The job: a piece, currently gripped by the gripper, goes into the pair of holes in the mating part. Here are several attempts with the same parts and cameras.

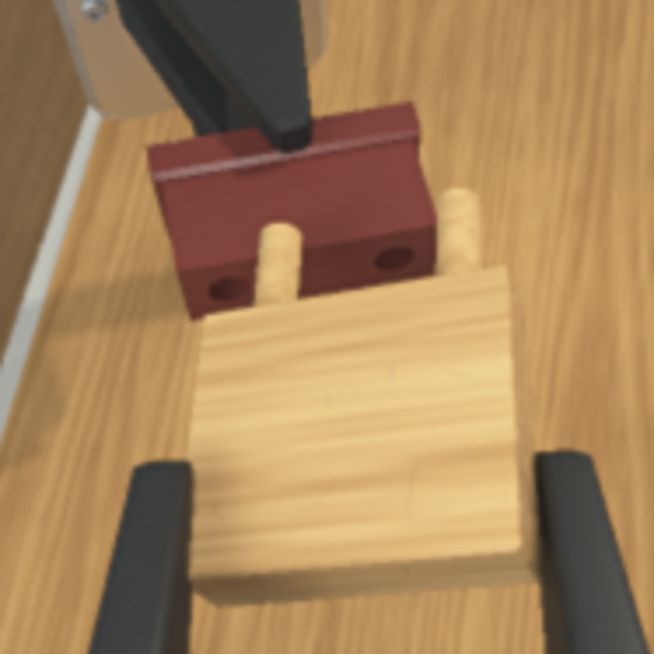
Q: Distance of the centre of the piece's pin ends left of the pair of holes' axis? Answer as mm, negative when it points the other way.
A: -9.8
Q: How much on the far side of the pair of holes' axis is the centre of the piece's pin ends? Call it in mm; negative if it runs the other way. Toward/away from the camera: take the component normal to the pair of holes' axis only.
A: -15.6
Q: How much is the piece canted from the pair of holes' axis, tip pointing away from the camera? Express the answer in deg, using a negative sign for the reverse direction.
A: +2
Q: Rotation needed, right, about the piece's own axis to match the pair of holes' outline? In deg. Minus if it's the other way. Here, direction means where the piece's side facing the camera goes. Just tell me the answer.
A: +19

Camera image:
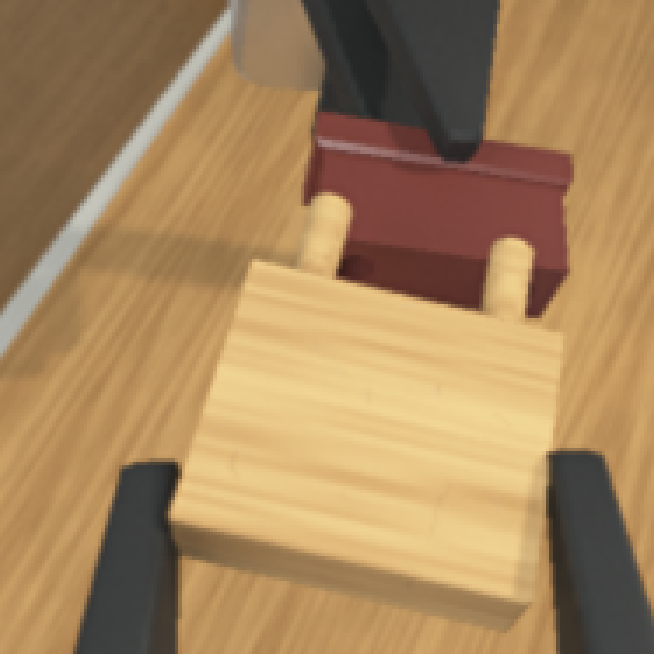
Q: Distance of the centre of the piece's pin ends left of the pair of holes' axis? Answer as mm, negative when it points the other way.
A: +1.9
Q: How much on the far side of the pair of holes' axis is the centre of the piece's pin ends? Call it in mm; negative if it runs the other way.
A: -19.9
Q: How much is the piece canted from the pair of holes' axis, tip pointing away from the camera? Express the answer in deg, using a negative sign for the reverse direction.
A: +2
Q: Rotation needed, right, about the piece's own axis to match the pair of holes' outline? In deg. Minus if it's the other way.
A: +4

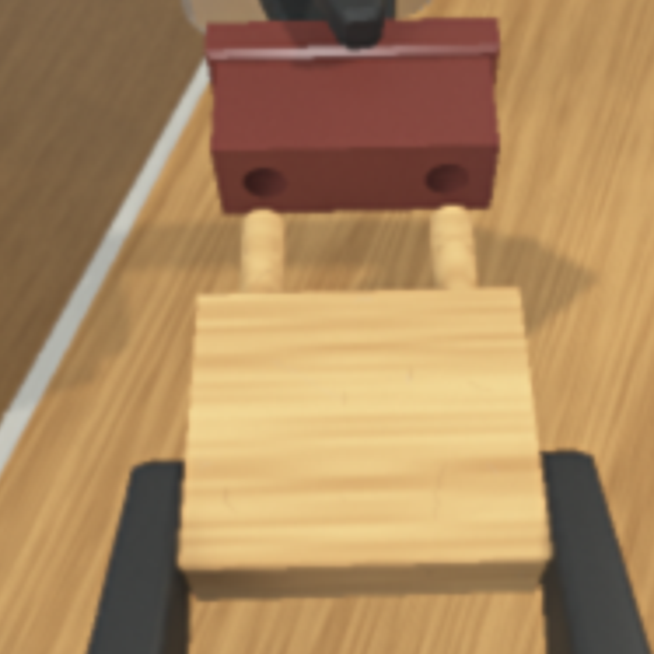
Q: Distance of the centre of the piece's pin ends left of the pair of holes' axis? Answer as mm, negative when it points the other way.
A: 0.0
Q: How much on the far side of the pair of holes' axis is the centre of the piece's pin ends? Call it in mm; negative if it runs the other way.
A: 0.0
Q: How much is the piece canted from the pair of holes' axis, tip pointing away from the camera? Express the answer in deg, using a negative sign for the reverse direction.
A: 0
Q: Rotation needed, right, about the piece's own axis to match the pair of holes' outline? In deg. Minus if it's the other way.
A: 0

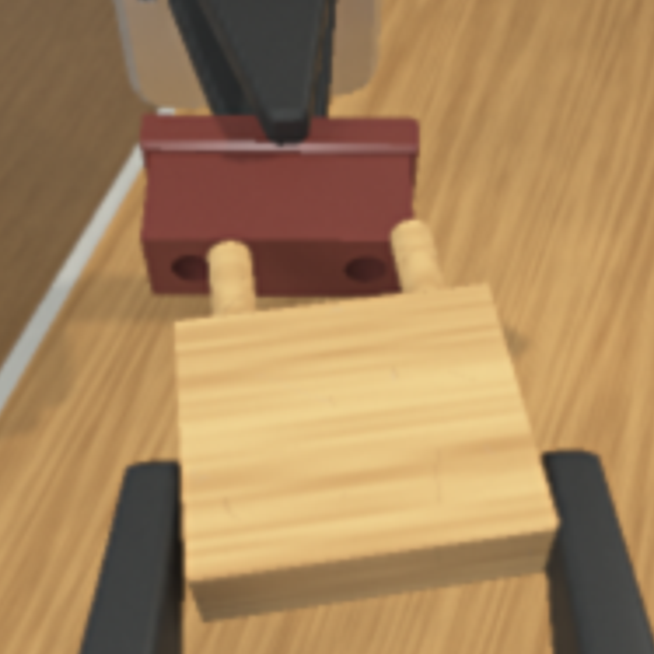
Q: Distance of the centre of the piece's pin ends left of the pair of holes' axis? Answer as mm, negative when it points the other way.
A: -5.7
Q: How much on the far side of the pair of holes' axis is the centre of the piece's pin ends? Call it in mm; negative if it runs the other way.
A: -8.9
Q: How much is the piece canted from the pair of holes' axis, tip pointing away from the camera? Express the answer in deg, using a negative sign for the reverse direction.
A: +5
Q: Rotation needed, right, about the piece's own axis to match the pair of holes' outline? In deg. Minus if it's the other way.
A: +3

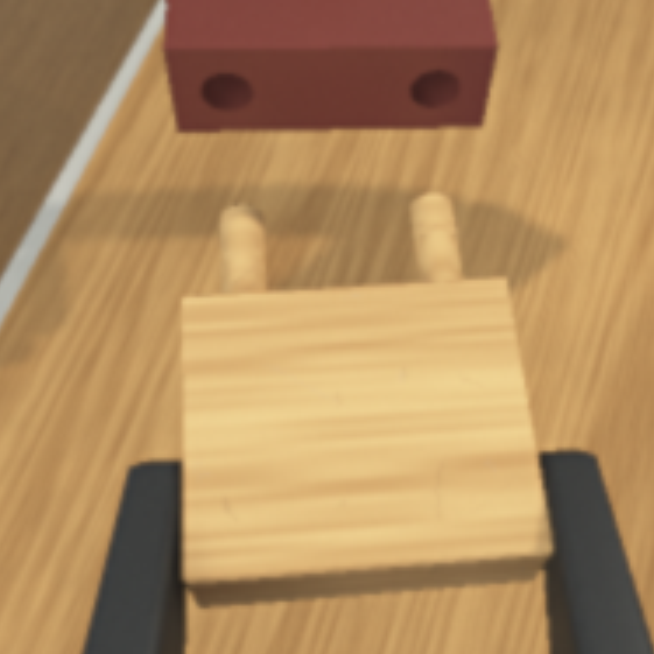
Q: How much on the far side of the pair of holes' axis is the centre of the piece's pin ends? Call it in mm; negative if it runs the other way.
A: +17.5
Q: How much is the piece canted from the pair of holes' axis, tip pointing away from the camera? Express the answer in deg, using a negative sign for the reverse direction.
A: -3
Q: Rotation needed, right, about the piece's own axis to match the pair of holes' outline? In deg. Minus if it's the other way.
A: +1

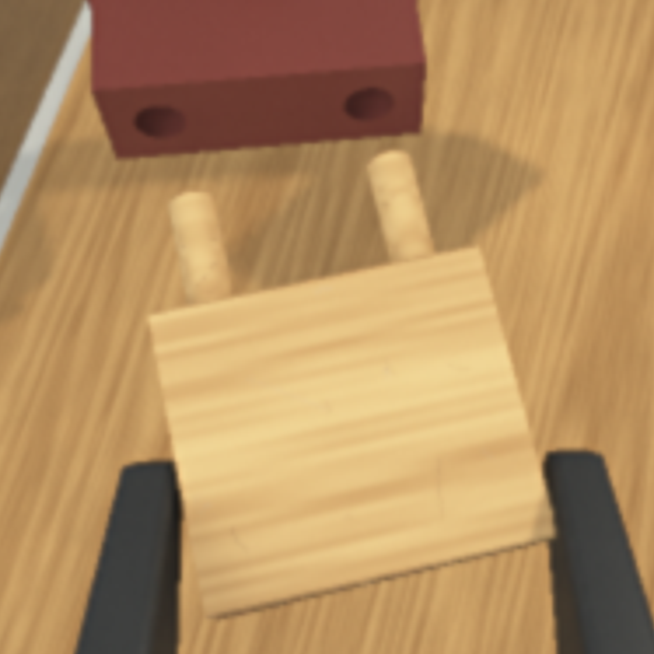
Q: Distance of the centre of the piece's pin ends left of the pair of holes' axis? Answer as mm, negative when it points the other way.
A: -2.3
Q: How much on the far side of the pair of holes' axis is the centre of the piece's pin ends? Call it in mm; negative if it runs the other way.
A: +7.2
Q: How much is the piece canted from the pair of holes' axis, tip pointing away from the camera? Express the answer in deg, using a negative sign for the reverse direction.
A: -10
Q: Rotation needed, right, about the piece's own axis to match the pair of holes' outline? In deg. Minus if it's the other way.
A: 0
